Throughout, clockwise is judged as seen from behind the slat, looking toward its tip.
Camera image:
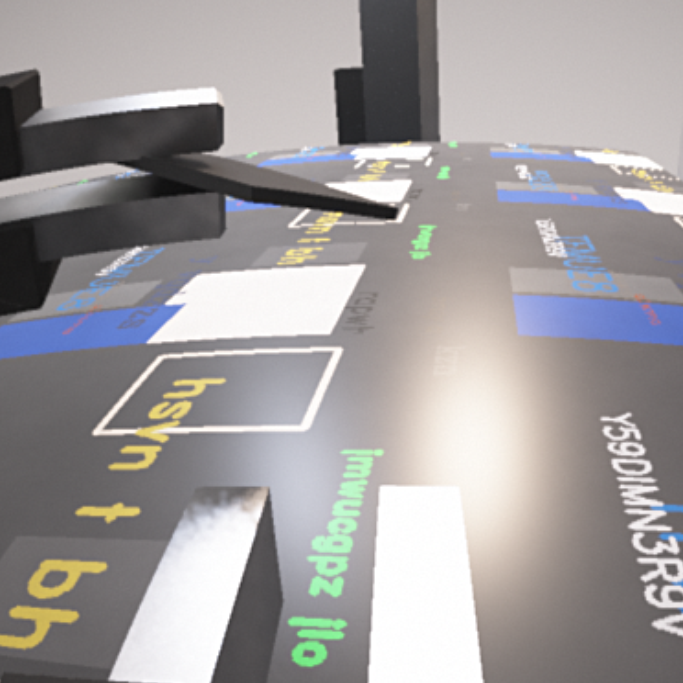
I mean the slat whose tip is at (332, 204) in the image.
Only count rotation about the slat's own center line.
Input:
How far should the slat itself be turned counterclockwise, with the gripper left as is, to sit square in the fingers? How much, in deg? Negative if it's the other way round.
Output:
-17.7
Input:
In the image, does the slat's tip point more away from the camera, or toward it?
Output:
Toward
